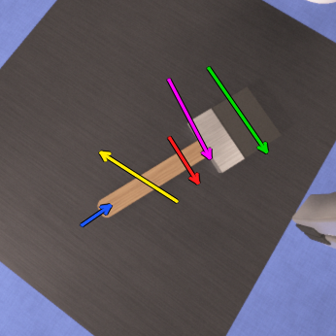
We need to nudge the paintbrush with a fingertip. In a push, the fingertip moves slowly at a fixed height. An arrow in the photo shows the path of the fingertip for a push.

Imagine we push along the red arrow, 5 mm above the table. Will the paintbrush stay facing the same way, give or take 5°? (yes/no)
no
